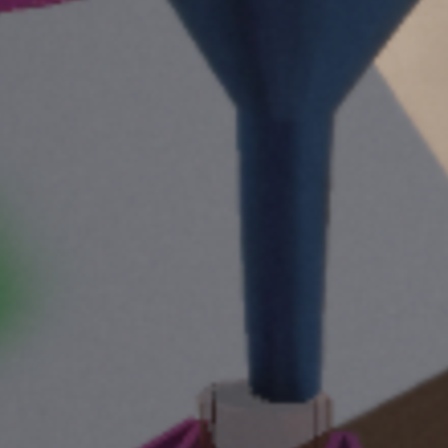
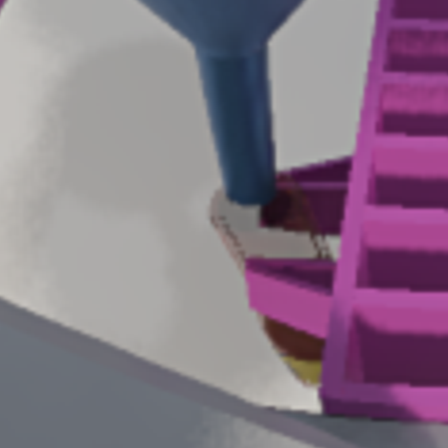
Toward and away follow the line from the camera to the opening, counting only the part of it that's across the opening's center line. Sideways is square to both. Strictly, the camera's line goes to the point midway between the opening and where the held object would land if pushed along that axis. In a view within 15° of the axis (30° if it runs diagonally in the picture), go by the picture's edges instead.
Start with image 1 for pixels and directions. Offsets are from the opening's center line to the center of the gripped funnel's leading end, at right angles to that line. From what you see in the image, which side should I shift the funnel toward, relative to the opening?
The left
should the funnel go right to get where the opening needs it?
no
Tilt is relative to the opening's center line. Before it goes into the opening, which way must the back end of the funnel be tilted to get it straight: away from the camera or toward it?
The back end must be tilted 12° away from the camera.
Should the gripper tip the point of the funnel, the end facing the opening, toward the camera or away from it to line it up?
Toward the camera
